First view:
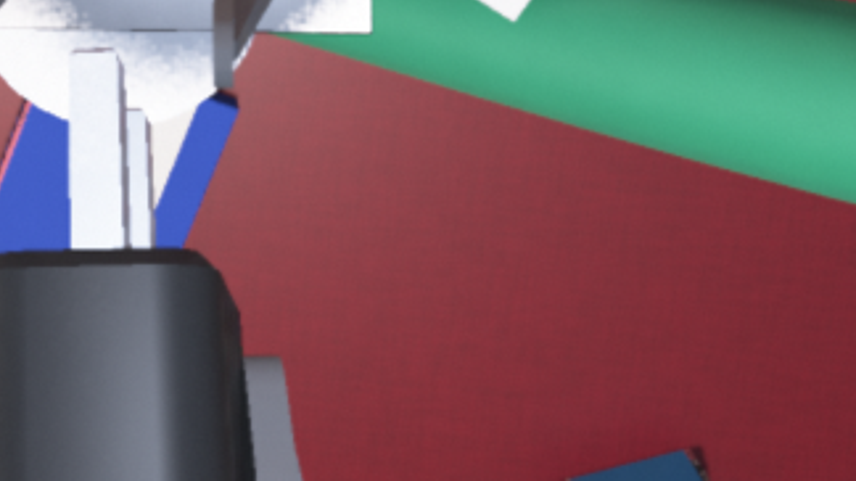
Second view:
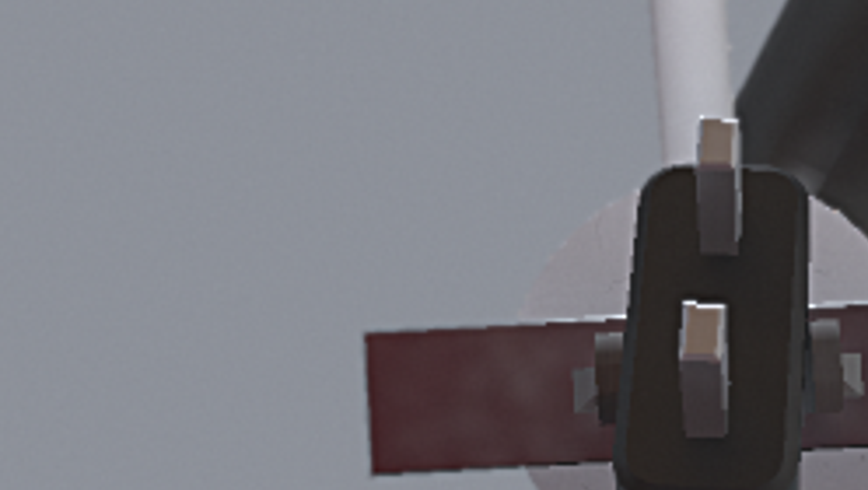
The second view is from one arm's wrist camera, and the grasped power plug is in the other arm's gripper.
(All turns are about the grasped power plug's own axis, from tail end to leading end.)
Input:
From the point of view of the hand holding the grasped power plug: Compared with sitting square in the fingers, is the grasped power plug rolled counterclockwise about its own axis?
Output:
yes

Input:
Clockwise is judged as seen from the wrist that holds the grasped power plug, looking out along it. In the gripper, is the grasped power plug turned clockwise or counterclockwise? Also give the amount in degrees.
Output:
6.7 degrees counterclockwise
